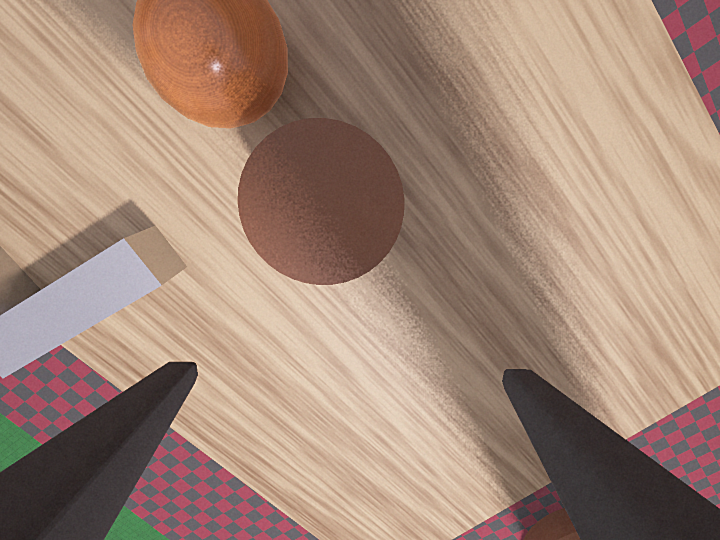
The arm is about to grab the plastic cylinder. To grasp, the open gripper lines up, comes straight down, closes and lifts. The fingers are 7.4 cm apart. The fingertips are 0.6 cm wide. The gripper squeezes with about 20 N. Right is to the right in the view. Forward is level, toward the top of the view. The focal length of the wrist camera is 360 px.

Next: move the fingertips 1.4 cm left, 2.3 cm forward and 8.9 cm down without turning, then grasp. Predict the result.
It's held firmly, and lifts cleanly.

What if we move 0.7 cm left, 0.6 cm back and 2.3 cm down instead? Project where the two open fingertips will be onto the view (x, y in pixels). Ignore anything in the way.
(209, 343) and (450, 348)

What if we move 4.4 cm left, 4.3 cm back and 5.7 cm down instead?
(165, 377) and (338, 381)

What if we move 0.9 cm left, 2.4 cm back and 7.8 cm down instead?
(256, 315) and (414, 319)

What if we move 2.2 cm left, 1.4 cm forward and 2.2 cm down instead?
(145, 282) and (404, 288)
